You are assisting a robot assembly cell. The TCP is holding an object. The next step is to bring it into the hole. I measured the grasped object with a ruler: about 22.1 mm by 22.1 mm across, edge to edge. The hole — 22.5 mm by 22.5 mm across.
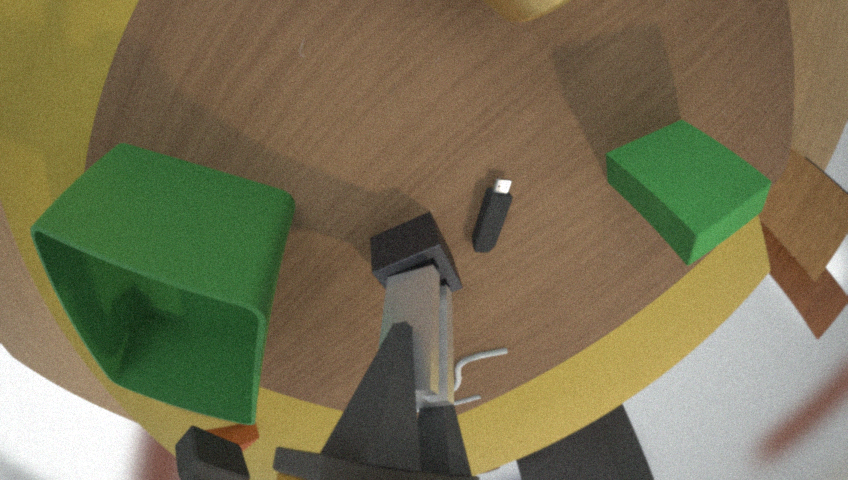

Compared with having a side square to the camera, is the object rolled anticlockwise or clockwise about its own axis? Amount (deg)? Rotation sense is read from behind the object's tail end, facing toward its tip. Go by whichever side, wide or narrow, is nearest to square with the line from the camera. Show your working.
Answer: Across its tip, its midline runs from [399, 290] to [442, 279]
Square to the camera, that would run from [396, 284] to [444, 286]
So it's rolled about 27° anticlockwise
So: 27 deg anticlockwise
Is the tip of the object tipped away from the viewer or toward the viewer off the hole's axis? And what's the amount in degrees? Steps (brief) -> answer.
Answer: Tip at [420, 285]
30 mm back along its center line: [417, 344]
If it were straight, that would be at [431, 340]
The difference has a component of 2.5 px away from the viewer
At about 1.26 px/mm, that's 2.5 / 1.26 = 2.0 mm
Its tail end leans asin(2.0 / 30) = 4° that way, so its tip points toward the viewer
So: 4 deg toward
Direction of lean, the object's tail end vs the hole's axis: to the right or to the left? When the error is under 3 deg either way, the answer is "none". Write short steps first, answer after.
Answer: Tip at [420, 285]
30 mm back along its center line: [417, 344]
If it were straight, that would be at [431, 340]
The difference has a component of 14.5 px to the left
At about 2.51 px/mm, that's 14.5 / 2.51 = 5.8 mm
Its tail end leans asin(5.8 / 30) = 11° that way, so its tip points to the right
So: left
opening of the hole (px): [419, 281]
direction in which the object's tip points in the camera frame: [0.03, -0.71, 0.71]
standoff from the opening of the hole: 2.4 mm
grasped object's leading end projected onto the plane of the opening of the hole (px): [419, 281]
